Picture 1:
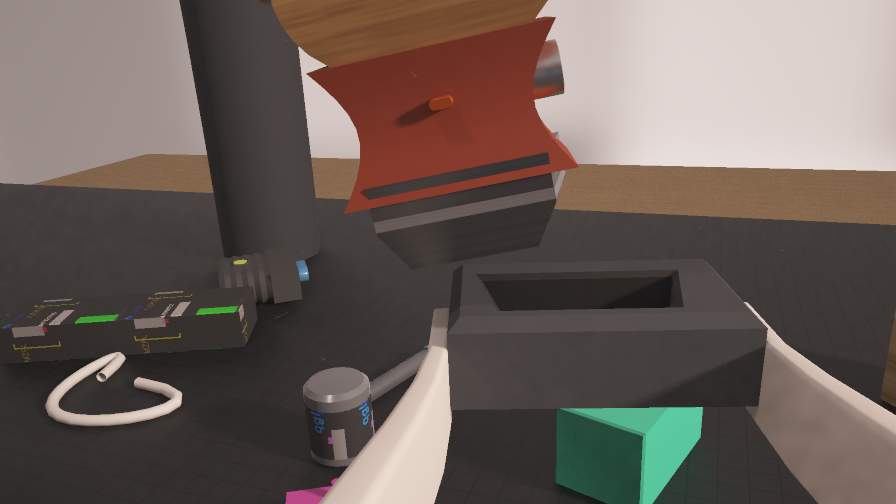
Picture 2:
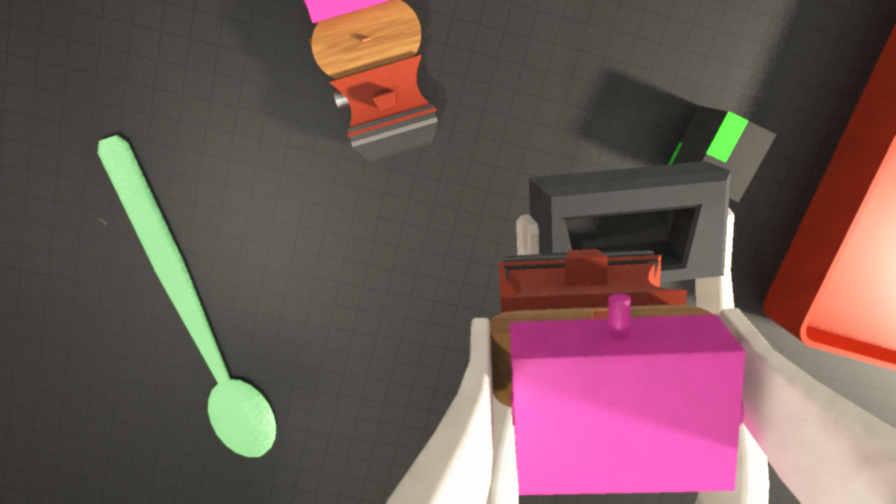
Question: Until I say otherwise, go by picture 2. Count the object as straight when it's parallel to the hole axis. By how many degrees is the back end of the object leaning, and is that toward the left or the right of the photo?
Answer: 10°, toward the left.
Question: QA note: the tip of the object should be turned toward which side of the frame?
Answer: Left
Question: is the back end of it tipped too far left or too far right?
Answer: left
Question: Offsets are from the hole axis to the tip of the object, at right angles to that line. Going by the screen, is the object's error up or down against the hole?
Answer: The error is down on the screen.
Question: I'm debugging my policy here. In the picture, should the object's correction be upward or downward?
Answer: Upward
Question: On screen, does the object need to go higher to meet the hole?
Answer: Yes
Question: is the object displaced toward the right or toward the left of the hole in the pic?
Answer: toward the left
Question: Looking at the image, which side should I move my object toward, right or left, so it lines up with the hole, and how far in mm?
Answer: Right, 18.1 mm
